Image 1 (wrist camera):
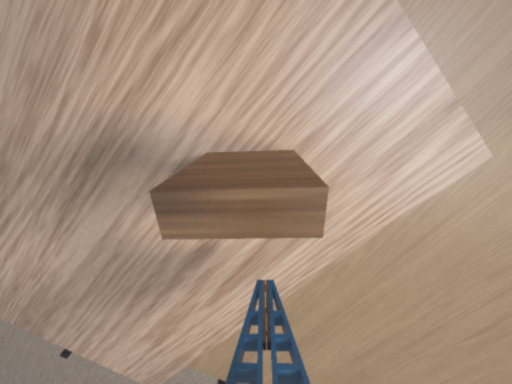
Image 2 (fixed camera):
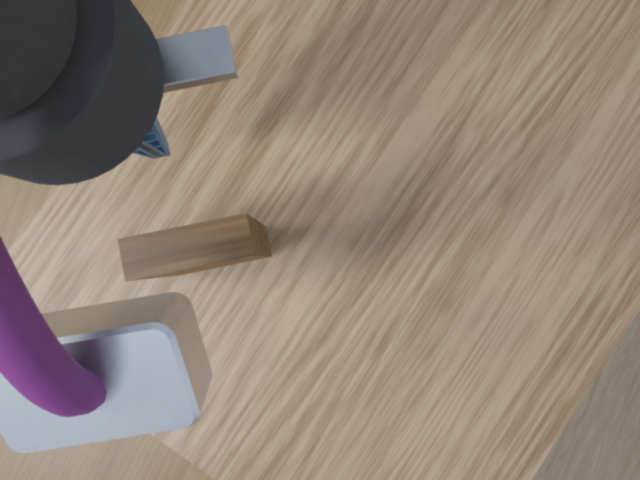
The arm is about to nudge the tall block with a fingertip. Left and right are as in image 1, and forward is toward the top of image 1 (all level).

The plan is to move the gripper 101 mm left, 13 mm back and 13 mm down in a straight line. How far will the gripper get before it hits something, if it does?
All the way
